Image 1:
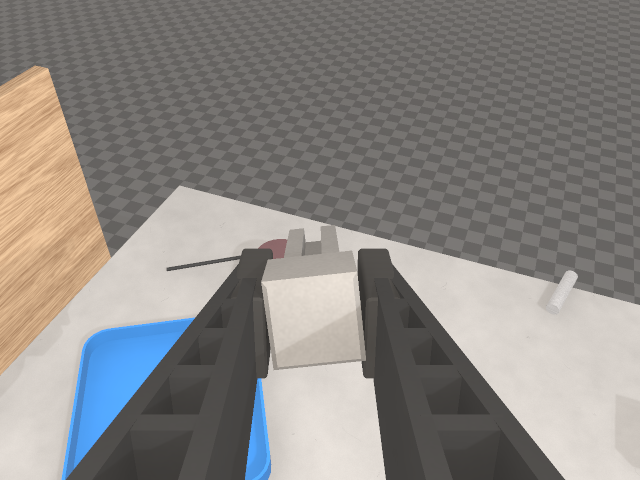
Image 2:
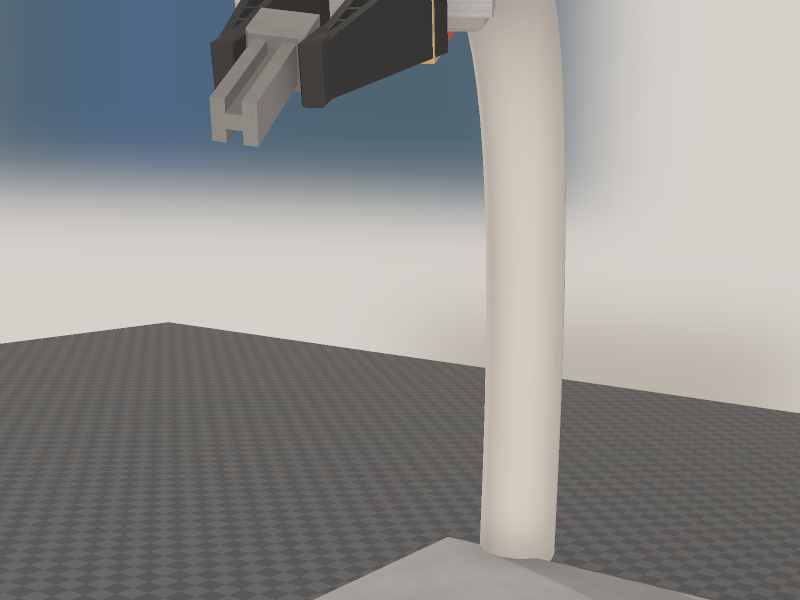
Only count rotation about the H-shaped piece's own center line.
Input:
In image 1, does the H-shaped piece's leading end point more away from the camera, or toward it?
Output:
away
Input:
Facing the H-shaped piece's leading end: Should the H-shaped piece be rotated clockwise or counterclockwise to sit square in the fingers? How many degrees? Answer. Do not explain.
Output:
counterclockwise, 6.4 degrees
